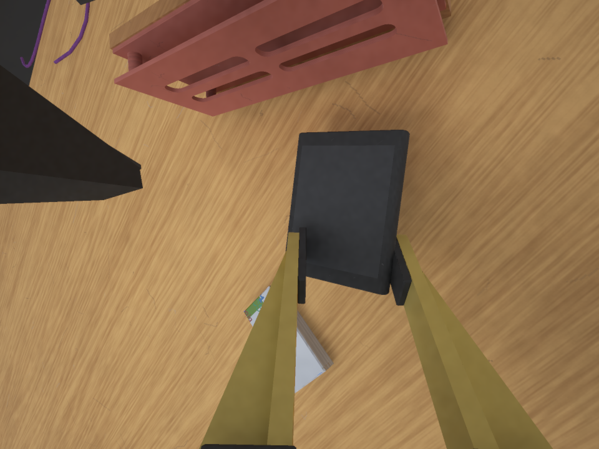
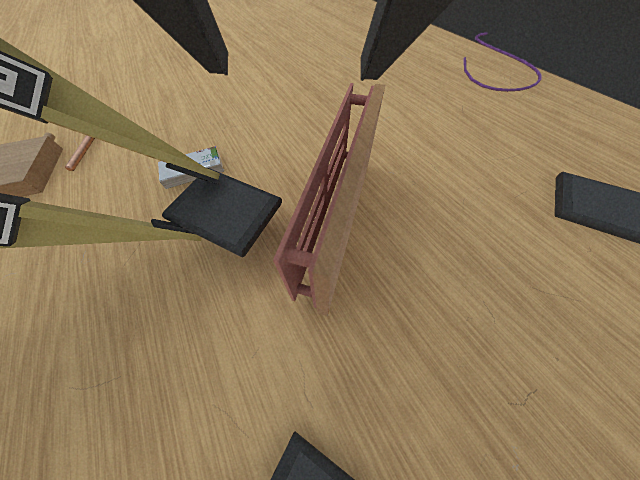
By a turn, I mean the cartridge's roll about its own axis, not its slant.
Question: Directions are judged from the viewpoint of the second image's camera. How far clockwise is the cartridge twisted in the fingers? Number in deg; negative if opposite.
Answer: 30.9
